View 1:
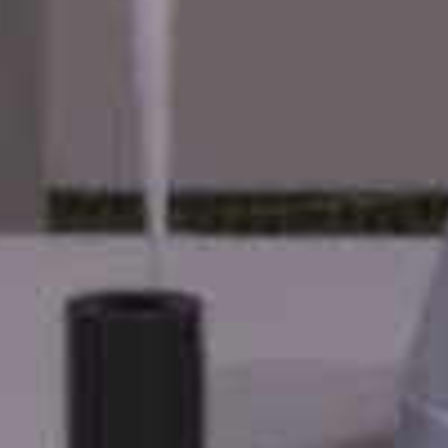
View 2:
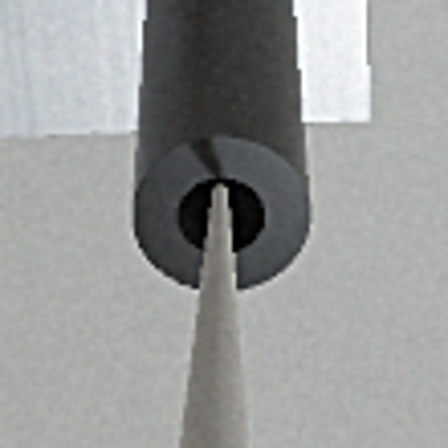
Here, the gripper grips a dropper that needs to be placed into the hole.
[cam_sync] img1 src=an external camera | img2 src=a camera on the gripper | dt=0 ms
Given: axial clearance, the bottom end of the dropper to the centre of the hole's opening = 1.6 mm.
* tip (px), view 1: (157, 281)
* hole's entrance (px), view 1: (134, 303)
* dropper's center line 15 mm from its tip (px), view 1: (153, 127)
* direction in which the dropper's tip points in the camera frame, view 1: [0.04, 0.98, 0.19]
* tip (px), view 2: (220, 191)
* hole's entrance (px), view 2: (221, 216)
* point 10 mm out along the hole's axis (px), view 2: (221, 287)
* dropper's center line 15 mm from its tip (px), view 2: (218, 303)
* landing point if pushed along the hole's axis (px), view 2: (220, 180)
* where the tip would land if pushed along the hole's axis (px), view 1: (158, 298)
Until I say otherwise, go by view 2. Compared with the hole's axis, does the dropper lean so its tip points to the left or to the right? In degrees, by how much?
right, 1°
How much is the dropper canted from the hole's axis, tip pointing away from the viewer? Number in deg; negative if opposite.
-1
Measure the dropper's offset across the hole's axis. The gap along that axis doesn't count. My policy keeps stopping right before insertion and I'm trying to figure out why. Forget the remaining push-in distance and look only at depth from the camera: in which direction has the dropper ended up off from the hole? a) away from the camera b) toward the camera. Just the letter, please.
b
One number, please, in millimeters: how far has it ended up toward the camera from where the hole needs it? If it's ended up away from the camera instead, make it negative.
+3.1 mm
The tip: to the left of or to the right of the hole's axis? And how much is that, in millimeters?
left, 0.1 mm
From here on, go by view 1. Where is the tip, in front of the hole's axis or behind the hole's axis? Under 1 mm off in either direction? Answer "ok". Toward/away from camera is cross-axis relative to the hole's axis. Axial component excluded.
behind
